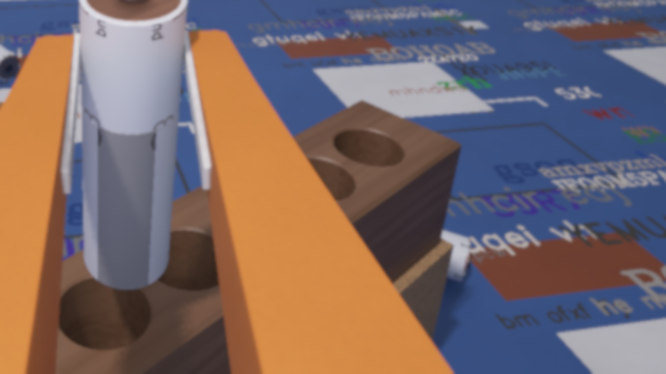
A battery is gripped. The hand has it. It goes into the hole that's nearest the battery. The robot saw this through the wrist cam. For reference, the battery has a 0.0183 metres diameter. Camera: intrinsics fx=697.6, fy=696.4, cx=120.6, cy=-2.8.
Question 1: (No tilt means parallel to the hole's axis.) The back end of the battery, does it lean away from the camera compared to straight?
No

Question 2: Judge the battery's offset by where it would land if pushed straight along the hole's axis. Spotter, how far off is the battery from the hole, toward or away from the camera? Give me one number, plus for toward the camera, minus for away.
-1.4 mm

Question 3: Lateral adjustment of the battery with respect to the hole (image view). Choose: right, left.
Left

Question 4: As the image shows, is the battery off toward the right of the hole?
Yes

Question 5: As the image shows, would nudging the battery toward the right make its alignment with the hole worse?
Yes
